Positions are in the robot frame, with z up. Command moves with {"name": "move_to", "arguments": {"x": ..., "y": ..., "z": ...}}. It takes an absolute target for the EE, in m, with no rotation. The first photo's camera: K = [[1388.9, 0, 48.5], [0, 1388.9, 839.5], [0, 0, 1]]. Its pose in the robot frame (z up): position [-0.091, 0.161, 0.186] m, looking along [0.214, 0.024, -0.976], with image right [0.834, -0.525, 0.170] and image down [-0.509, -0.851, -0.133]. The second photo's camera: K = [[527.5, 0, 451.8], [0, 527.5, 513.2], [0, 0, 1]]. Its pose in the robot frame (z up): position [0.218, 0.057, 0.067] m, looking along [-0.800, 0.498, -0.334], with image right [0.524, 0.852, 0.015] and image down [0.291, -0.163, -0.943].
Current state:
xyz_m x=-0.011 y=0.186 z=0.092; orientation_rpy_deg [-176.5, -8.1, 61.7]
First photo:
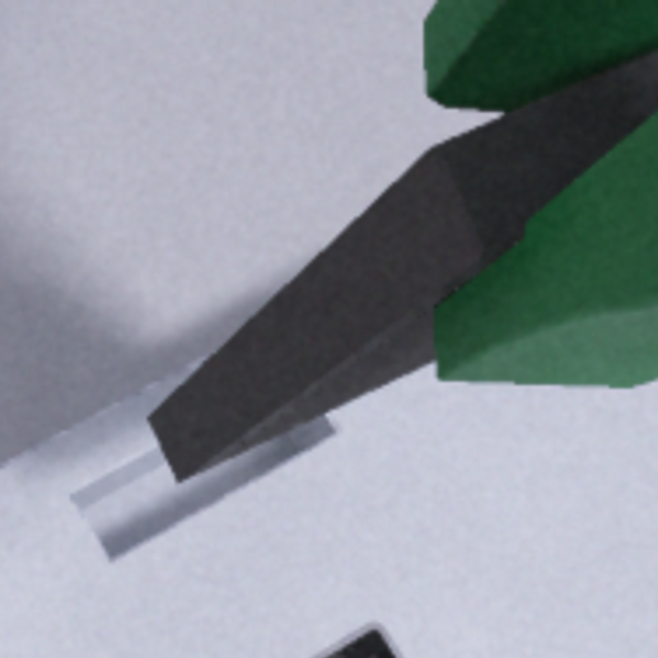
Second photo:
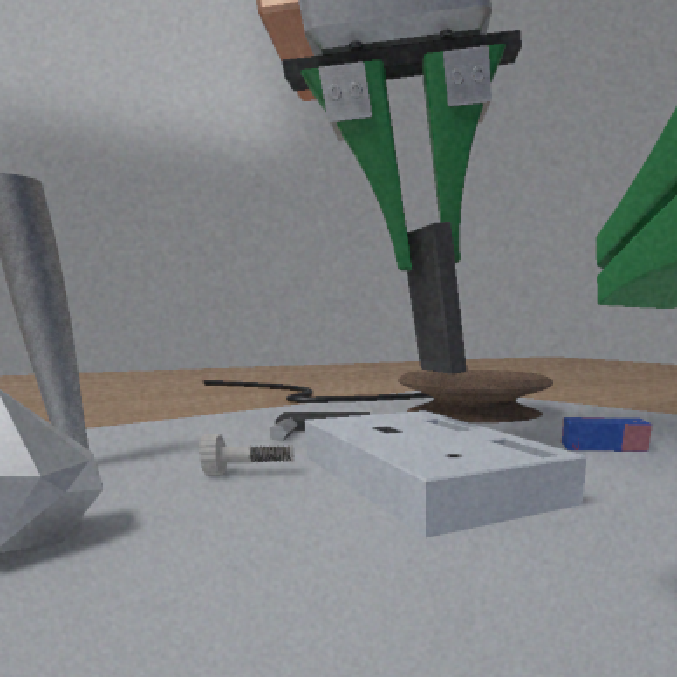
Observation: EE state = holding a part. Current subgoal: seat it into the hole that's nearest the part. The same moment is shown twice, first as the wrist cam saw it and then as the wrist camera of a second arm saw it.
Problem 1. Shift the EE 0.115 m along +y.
{"name": "move_to", "arguments": {"x": -0.011, "y": 0.301, "z": 0.092}}

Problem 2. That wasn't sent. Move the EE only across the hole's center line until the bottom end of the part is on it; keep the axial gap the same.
{"name": "move_to", "arguments": {"x": -0.011, "y": 0.189, "z": 0.092}}

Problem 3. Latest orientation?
[-176.5, -8.1, 61.7]
